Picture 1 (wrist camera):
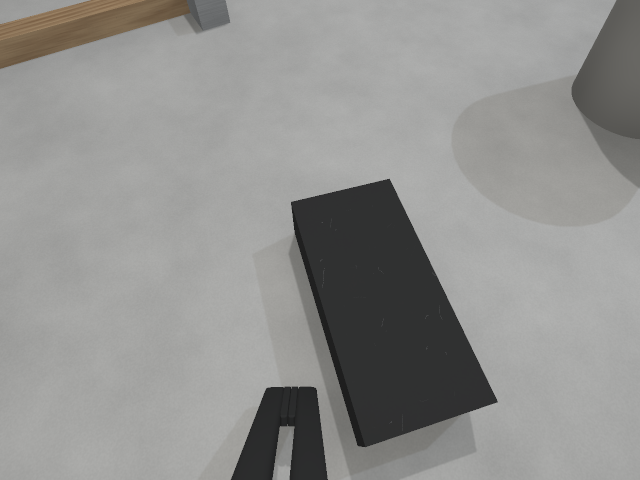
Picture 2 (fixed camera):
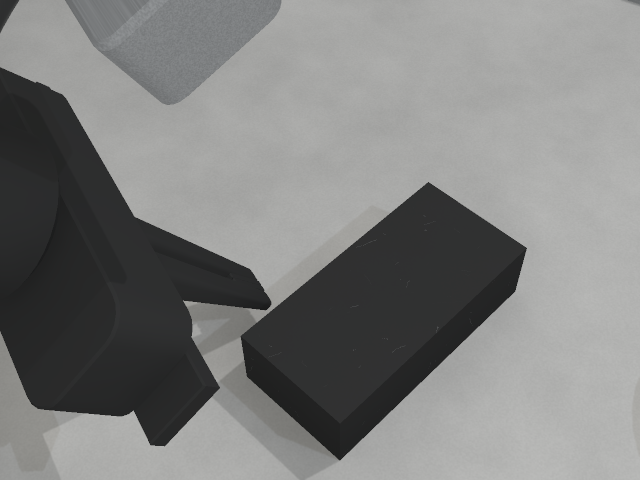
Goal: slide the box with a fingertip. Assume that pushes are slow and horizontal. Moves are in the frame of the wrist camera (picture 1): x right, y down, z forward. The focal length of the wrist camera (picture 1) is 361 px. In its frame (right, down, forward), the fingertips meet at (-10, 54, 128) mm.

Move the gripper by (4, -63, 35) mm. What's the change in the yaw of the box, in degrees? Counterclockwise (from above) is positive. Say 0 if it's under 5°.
-13
